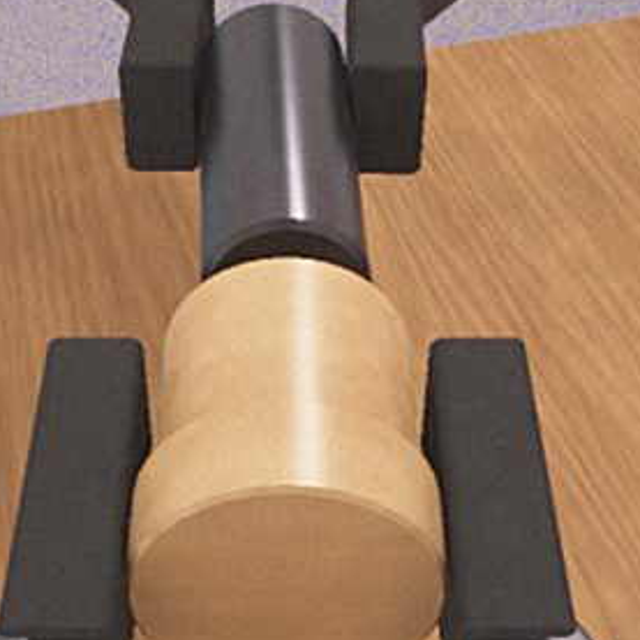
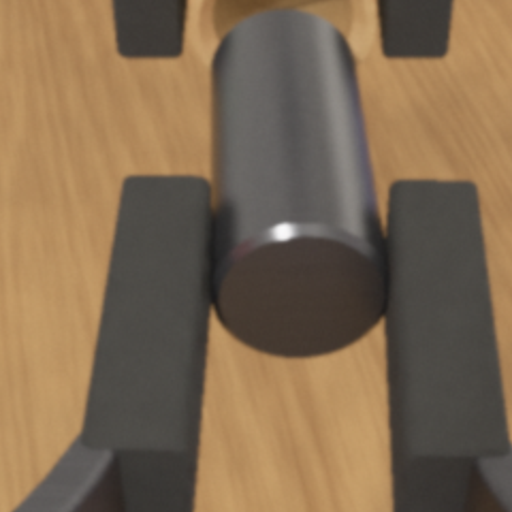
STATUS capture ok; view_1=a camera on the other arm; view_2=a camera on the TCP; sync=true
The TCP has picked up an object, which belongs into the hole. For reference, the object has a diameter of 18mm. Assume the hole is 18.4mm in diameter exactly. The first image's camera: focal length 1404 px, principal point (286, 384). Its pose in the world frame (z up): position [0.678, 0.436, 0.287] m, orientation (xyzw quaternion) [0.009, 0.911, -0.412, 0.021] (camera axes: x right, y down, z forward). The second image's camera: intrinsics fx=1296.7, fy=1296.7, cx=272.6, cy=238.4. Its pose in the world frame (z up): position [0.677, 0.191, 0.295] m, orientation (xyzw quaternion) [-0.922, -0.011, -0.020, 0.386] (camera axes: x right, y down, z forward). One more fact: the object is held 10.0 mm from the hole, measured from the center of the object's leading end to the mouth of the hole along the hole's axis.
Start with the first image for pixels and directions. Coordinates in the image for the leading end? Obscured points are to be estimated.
(286, 290)
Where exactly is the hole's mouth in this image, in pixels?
(286, 354)
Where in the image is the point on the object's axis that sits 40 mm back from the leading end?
(272, 72)
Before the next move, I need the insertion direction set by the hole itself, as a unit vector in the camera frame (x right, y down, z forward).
[0.00, 0.69, -0.73]
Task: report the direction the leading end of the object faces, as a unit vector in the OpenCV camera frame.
[0.04, 0.72, -0.69]
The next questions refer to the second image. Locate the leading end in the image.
(282, 70)
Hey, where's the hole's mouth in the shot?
(282, 24)
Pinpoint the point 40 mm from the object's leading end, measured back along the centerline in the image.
(300, 286)
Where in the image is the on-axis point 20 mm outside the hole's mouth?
(282, 118)
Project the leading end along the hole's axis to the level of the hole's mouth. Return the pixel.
(282, 25)
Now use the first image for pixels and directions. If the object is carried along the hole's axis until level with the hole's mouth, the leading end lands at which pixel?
(286, 354)
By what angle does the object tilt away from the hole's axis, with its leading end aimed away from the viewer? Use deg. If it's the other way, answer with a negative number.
+3
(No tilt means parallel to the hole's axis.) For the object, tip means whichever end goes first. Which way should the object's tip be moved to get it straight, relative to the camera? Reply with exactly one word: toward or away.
toward
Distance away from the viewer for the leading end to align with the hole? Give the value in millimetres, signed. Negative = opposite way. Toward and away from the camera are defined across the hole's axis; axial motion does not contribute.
-0.1
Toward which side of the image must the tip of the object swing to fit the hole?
Left
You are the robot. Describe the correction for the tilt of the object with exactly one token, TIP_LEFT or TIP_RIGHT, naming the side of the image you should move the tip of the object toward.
TIP_LEFT
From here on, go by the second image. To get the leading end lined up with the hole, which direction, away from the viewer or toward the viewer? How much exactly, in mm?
Toward, 0.1 mm
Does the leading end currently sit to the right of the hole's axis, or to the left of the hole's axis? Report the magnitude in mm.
0.0 mm
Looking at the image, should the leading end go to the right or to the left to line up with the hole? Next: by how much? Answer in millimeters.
0.0 mm
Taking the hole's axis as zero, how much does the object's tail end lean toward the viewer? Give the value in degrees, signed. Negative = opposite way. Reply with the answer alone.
+3
